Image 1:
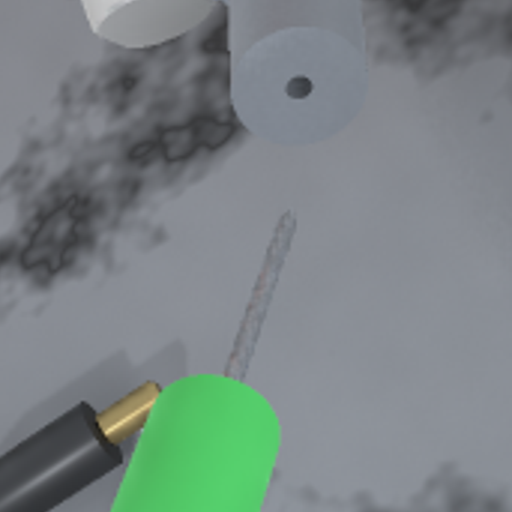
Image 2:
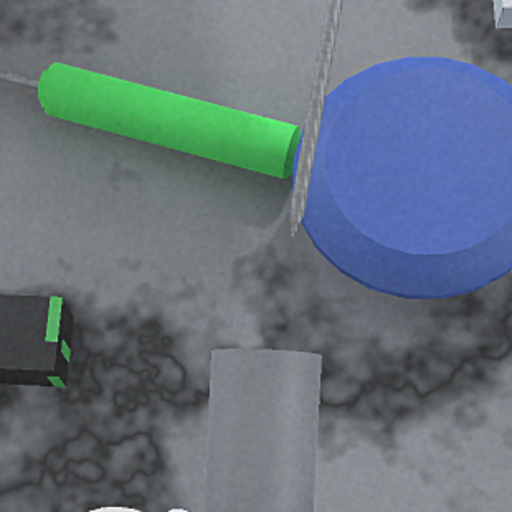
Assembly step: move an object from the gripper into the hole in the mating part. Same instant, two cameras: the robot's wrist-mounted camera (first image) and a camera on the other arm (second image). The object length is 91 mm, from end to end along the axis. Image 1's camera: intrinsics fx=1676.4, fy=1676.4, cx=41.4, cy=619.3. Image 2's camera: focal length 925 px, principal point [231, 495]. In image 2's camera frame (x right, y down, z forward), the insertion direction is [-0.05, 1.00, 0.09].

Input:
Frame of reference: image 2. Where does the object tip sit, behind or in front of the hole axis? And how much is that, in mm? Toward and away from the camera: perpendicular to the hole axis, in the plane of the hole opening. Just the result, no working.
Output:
2.5 mm behind
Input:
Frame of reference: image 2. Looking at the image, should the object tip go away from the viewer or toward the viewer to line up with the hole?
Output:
Toward
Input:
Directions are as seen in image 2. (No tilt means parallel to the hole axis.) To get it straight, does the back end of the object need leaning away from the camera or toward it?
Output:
Away from the camera
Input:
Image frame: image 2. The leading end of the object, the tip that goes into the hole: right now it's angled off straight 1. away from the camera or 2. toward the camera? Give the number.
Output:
1
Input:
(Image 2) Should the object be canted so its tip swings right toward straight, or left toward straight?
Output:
Right
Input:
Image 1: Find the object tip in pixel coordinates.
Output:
[292, 209]
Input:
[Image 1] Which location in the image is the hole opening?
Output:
[299, 87]
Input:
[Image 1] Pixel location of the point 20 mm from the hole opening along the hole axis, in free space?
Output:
[307, 215]
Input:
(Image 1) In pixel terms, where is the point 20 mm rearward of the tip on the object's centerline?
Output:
[251, 325]
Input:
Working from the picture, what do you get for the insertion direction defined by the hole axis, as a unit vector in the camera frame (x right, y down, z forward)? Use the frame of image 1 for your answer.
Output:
[0.06, -0.78, 0.62]
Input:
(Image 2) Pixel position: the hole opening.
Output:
[266, 353]
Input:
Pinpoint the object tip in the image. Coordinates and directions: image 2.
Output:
[292, 236]
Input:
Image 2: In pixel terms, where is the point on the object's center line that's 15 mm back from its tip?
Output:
[315, 107]
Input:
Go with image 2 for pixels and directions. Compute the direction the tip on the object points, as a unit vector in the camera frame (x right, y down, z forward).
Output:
[-0.16, 0.94, 0.30]
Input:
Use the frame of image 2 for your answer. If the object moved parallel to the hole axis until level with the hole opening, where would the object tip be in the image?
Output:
[286, 355]
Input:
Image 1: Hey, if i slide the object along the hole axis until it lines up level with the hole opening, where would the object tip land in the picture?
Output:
[287, 117]
